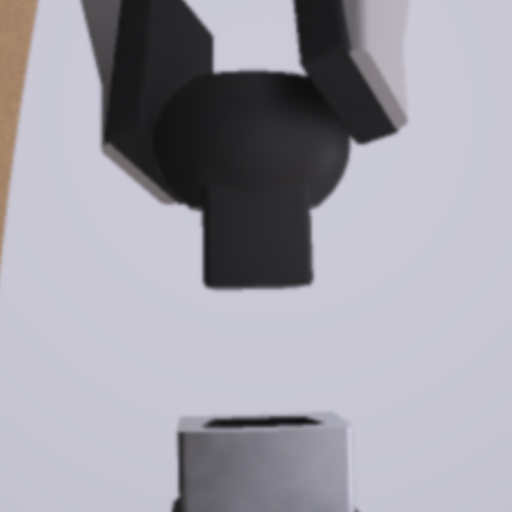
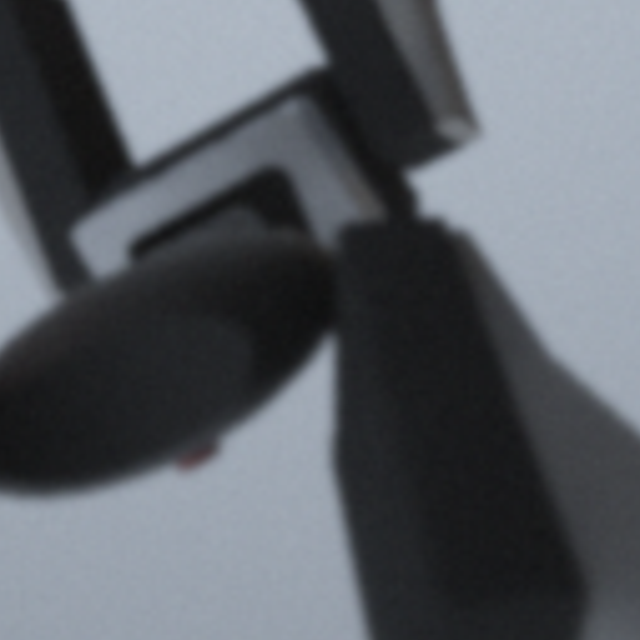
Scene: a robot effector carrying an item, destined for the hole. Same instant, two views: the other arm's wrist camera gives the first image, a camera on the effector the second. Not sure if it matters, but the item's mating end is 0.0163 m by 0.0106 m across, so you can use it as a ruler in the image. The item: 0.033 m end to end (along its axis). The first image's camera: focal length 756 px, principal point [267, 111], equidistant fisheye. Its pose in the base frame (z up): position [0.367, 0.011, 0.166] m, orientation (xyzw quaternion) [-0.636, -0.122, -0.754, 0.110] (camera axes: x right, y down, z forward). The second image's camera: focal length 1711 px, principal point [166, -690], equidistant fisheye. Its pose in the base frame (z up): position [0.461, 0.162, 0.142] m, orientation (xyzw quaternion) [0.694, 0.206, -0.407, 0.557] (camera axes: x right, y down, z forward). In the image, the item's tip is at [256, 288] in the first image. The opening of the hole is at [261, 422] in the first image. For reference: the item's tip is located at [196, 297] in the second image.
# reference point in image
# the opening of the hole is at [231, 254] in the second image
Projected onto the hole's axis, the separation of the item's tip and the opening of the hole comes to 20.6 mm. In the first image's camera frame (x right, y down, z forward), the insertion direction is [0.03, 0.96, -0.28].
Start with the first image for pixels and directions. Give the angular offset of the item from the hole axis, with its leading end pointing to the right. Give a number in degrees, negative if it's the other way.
0

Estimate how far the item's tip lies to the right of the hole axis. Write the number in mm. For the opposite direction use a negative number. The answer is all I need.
-0.2

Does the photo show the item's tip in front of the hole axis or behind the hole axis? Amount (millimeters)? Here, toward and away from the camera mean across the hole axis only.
In front, 0.3 mm

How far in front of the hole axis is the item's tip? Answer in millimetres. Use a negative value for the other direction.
0.3
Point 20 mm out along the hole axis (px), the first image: [257, 292]
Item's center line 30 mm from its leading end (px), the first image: [251, 98]
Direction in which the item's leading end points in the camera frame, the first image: [0.03, 0.96, -0.28]
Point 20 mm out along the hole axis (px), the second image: [197, 299]
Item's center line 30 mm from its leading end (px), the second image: [124, 391]
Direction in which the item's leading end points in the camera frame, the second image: [0.17, 0.34, 0.92]
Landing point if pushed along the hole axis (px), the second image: [231, 251]
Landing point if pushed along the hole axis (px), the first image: [260, 422]
